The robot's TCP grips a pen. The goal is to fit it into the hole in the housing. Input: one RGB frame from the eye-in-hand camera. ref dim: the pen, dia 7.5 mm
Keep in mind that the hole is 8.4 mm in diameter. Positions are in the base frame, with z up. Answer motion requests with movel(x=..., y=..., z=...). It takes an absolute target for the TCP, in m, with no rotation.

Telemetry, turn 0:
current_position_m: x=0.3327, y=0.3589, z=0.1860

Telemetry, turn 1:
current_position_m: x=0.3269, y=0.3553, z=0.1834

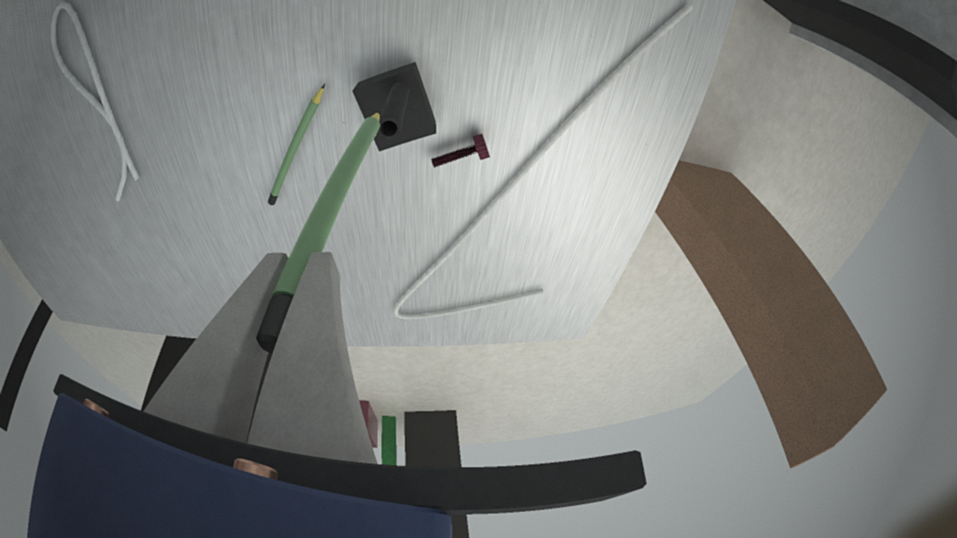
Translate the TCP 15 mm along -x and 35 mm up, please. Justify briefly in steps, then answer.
Now at x=0.3269, y=0.3553, z=0.1834
Move by x=-0.0150, y=0.0000, z=0.0350
x: 0.3269 - 0.0150 = 0.3119
y: 0.3553 + 0.0000 = 0.3553
z: 0.1834 + 0.0350 = 0.2184
=> movel(x=0.3119, y=0.3553, z=0.2184)

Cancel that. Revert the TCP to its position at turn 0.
movel(x=0.3327, y=0.3589, z=0.1860)
